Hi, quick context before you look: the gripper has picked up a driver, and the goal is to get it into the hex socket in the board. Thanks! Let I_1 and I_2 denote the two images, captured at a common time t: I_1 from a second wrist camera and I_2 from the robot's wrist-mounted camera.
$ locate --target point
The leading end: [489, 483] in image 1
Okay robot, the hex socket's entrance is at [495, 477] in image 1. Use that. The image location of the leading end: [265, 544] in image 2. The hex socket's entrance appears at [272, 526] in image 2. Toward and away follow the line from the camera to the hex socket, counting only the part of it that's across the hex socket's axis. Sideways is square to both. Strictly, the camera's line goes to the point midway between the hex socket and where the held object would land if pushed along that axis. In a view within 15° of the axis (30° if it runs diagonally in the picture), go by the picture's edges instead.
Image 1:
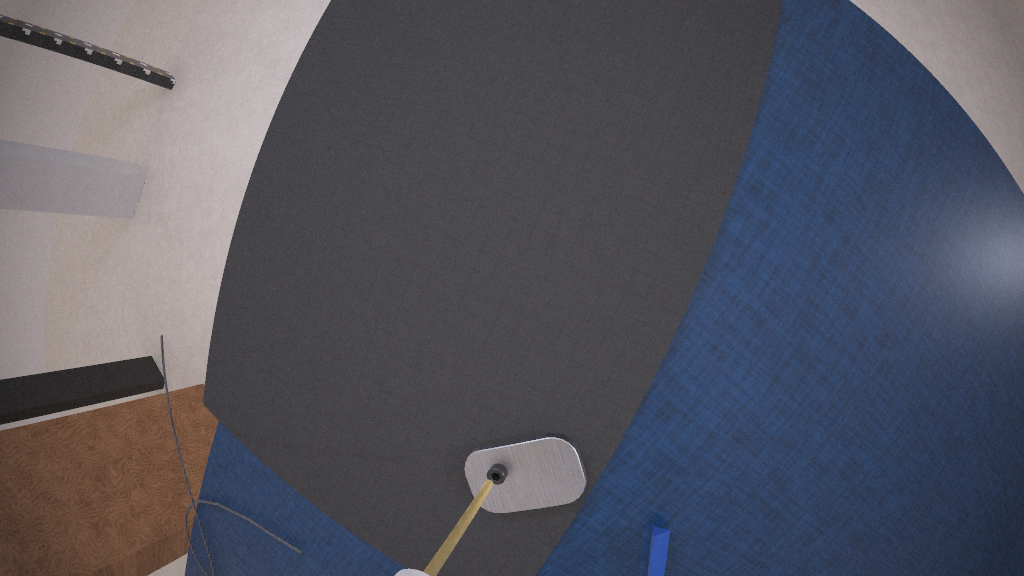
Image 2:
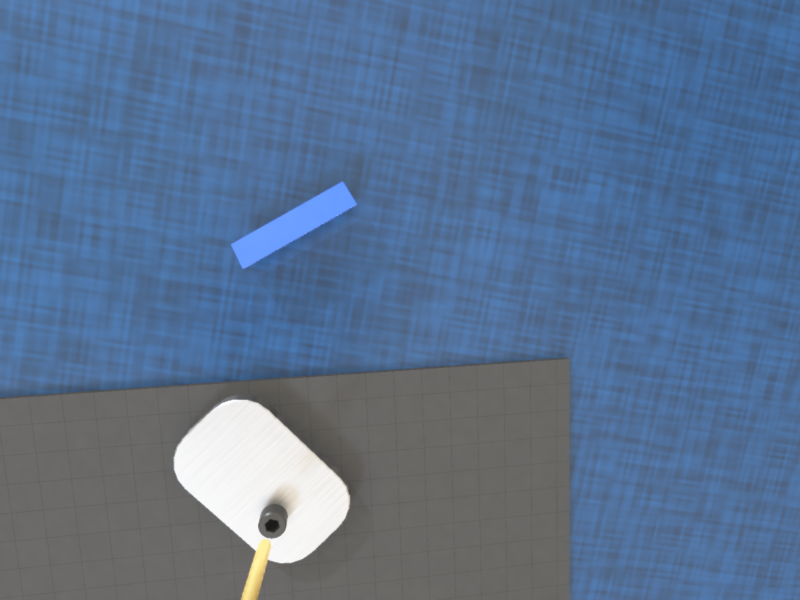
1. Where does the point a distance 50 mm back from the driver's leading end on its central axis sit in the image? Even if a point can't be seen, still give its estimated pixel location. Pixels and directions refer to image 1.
[445, 550]

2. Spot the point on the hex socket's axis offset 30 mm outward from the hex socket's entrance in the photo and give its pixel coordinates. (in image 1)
[471, 512]

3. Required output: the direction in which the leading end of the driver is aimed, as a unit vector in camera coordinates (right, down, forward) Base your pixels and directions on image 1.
[0.22, 0.01, 0.98]

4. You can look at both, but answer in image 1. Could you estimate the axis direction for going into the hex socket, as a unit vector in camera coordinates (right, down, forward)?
[0.25, -0.03, 0.97]

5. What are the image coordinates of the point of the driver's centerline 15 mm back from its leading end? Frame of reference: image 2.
[255, 577]

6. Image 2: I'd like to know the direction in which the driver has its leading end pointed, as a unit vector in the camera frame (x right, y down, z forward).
[-0.08, -0.11, 0.99]

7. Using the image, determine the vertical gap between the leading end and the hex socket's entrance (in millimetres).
8.1 mm

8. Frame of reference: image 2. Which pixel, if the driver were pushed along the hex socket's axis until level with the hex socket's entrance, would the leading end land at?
[268, 528]

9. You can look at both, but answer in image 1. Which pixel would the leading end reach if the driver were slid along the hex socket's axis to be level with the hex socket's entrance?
[495, 474]

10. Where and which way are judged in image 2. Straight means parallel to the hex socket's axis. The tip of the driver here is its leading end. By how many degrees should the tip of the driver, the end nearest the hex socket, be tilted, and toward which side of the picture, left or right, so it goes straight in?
3° to the left

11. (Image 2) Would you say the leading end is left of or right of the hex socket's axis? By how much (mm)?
left, 1.0 mm

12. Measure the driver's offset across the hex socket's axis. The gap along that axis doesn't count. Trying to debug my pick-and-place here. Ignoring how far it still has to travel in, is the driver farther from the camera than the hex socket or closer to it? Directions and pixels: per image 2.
Farther

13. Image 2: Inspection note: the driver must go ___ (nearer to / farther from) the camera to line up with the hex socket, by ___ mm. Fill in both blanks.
Nearer to, 0.8 mm

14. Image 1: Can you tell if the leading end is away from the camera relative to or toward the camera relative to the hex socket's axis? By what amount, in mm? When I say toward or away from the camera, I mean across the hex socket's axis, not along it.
toward, 1.1 mm
